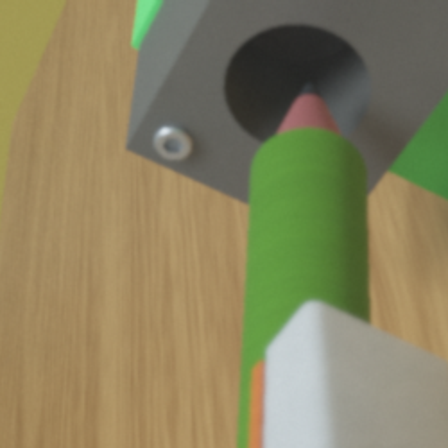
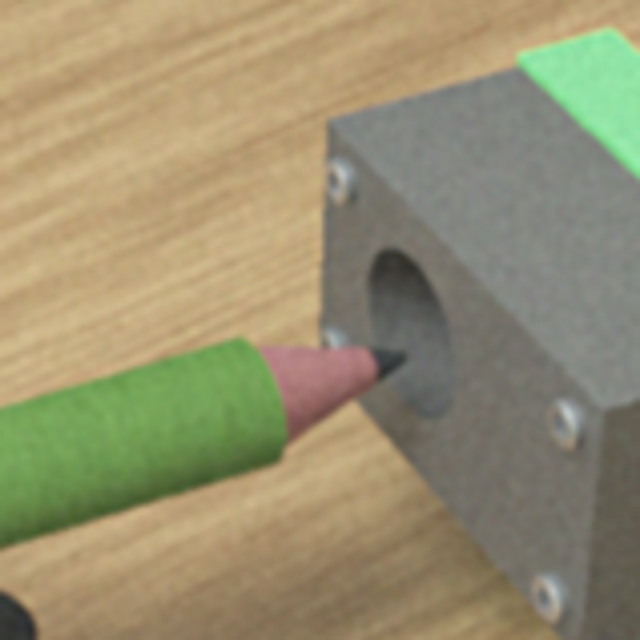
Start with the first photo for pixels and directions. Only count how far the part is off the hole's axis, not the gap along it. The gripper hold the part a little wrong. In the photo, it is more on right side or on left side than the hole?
Right side

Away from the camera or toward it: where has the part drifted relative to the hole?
Toward it
